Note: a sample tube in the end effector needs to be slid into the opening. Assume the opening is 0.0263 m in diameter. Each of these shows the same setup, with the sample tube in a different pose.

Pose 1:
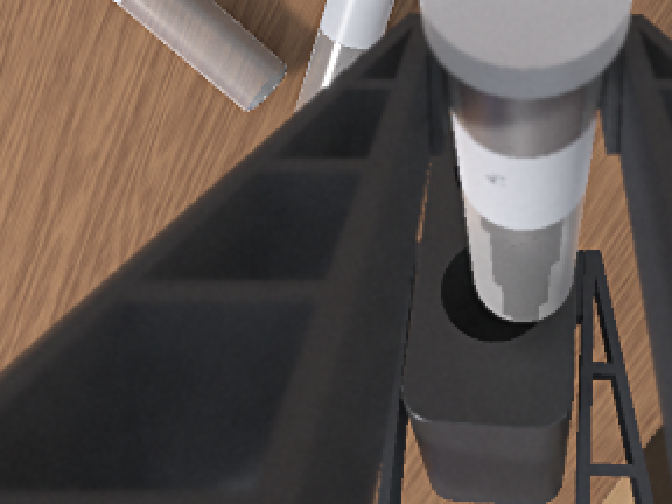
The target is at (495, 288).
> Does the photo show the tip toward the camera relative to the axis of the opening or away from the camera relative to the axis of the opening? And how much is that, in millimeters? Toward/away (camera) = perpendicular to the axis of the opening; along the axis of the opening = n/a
Toward, 0.8 mm
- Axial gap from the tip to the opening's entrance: 9.8 mm

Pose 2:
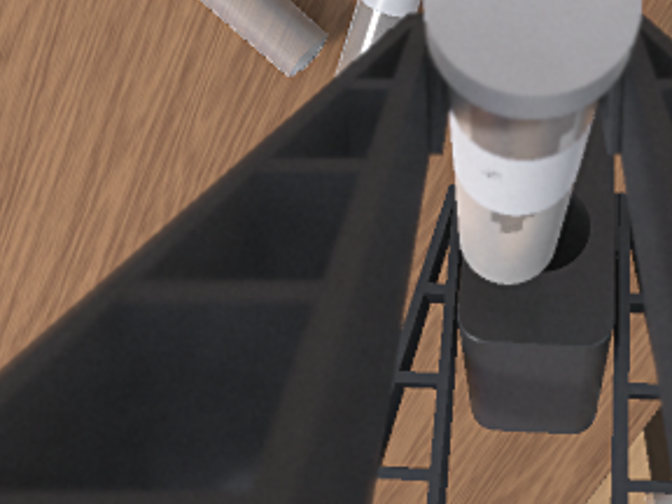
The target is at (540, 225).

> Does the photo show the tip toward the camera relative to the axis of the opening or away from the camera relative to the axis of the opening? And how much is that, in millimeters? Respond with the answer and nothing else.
Toward, 12.8 mm
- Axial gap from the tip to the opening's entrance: 20.4 mm

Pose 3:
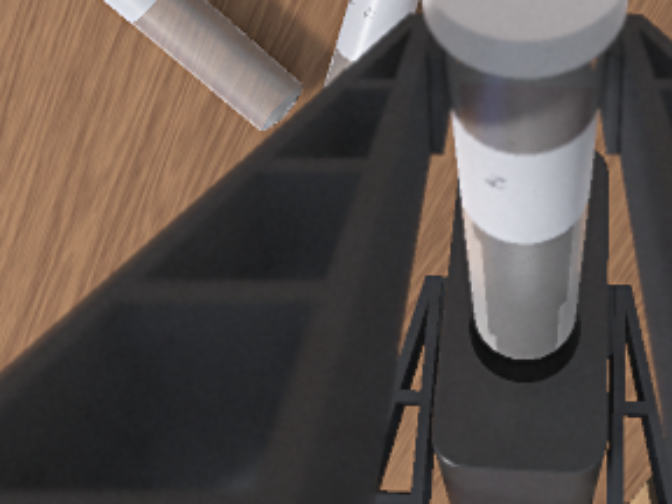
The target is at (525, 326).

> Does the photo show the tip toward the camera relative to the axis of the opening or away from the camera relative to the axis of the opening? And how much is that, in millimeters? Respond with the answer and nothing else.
0.0 mm
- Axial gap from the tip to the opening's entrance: 9.9 mm

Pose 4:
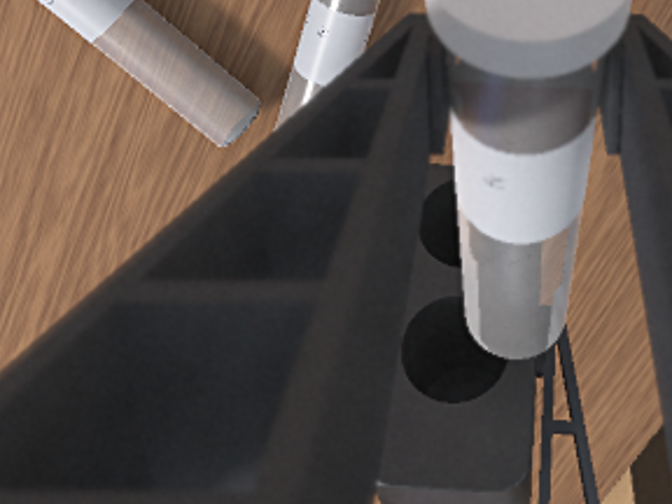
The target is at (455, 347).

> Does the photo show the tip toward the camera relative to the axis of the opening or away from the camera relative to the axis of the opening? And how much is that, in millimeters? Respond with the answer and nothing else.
Away, 0.2 mm
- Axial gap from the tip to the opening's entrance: 18.8 mm

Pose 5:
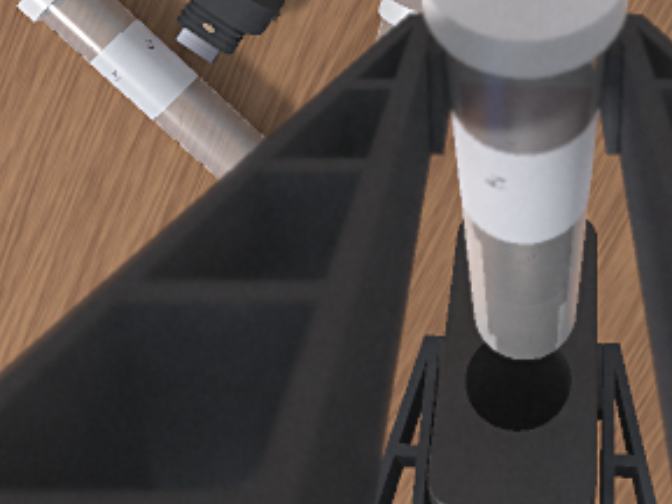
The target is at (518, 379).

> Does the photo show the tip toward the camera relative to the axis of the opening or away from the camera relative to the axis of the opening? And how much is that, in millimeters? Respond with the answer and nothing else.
Away, 1.4 mm
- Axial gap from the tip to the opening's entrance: 29.8 mm

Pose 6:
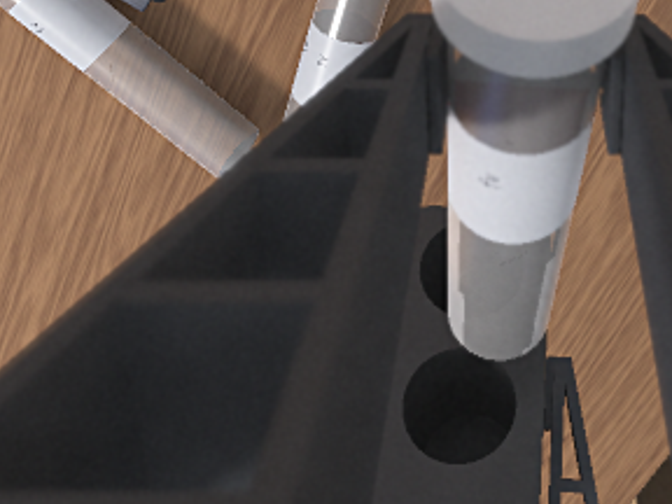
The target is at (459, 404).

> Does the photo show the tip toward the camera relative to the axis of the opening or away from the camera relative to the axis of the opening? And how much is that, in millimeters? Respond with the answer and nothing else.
Away, 14.4 mm
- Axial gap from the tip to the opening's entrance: 16.1 mm

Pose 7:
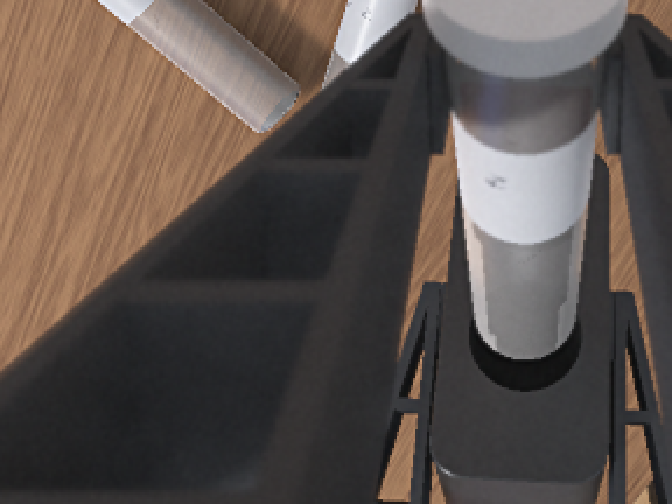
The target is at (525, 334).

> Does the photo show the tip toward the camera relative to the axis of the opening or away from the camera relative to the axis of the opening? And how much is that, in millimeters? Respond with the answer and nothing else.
Away, 2.7 mm
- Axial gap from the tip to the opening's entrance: 7.3 mm

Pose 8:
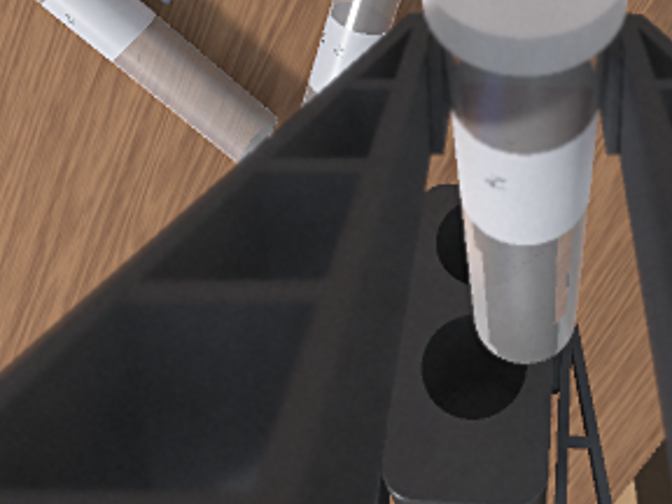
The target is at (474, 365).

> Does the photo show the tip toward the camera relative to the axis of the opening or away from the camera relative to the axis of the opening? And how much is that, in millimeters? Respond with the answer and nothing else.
Away, 1.0 mm
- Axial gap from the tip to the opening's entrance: 28.1 mm
